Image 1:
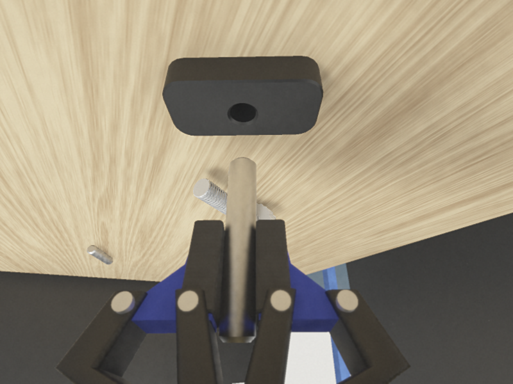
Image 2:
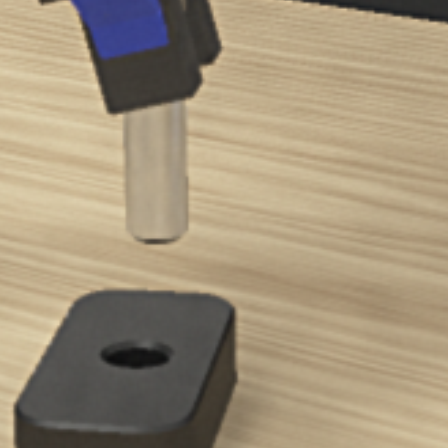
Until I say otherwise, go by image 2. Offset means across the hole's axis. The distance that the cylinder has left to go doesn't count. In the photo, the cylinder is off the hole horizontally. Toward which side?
The right side
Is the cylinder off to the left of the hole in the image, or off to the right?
It's off to the right.
